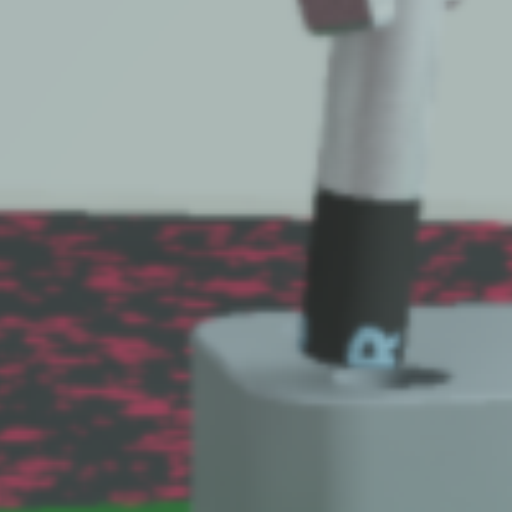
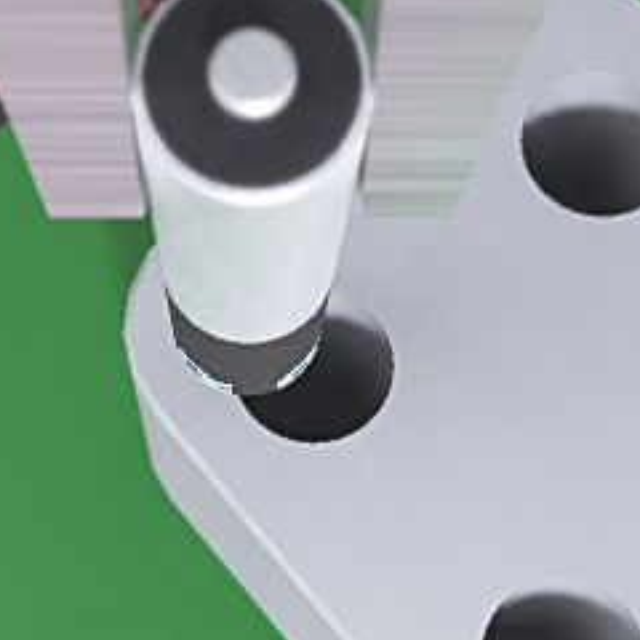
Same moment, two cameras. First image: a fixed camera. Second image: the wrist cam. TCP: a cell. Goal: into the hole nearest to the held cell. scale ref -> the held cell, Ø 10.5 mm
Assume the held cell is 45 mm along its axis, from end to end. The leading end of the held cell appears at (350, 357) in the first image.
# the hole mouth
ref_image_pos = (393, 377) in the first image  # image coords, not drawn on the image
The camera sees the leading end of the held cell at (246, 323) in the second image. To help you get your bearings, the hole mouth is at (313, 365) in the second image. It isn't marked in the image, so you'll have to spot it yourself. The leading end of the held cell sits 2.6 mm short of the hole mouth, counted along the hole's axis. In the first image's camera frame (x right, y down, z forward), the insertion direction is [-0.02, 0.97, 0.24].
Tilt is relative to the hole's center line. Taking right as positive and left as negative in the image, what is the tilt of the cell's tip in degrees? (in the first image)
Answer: -6°
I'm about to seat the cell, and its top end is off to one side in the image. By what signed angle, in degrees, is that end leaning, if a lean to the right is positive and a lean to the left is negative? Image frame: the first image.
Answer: 6°
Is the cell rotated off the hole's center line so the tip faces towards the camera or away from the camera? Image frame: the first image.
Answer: away
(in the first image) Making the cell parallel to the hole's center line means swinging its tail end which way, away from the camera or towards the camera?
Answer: away
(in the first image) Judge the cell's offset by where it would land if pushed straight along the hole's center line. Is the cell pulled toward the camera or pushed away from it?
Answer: pulled
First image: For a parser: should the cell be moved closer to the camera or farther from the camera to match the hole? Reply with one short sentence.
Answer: It should be moved farther from the camera.
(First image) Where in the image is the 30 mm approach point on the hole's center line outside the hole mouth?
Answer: (391, 72)
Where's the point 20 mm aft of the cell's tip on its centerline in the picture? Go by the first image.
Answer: (372, 156)
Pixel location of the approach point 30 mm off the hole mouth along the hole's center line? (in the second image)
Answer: (337, 179)
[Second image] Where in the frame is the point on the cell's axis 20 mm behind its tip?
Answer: (248, 242)
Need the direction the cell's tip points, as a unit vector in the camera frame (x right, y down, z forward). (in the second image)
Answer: [-0.02, 0.07, 1.00]
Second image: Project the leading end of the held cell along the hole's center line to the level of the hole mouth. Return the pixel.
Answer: (246, 336)
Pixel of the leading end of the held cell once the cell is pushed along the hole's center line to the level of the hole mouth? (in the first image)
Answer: (350, 383)
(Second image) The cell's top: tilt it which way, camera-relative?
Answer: Away from the camera.
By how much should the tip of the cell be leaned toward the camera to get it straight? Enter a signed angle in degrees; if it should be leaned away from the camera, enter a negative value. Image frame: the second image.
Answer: 7°
